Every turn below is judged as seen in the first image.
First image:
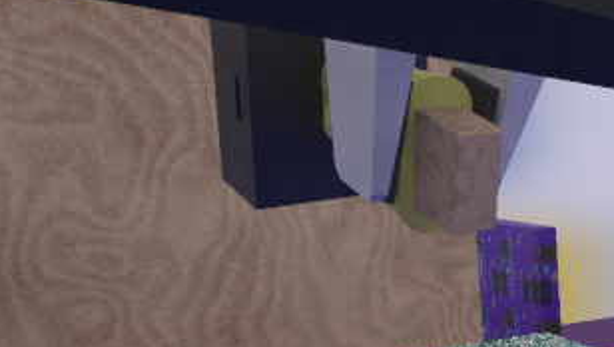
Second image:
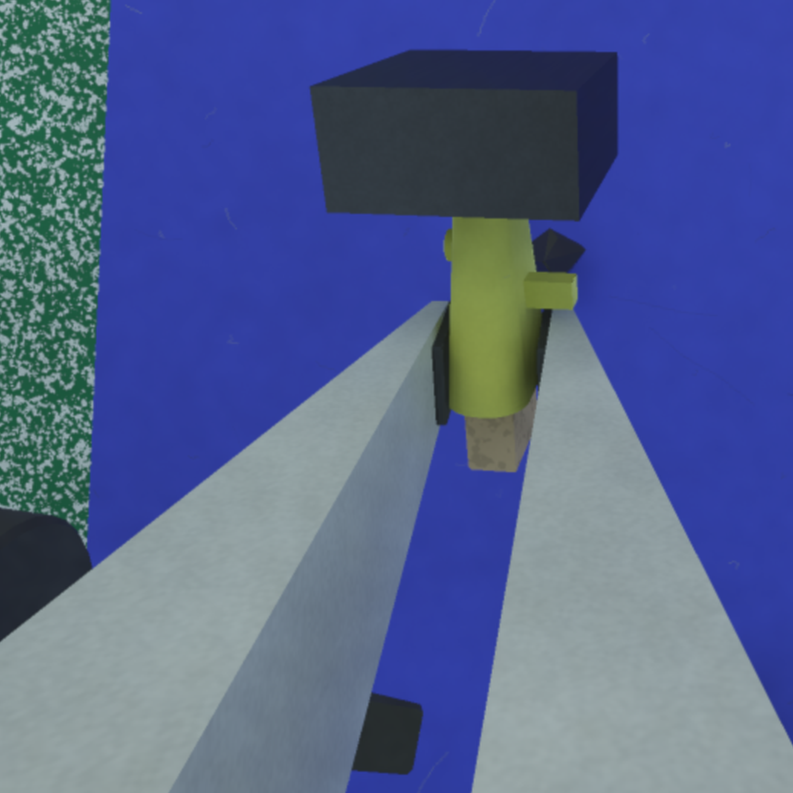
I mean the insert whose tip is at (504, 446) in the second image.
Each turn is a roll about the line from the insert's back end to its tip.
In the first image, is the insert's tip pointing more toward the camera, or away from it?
Toward
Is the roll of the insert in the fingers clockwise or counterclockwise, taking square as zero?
Counterclockwise
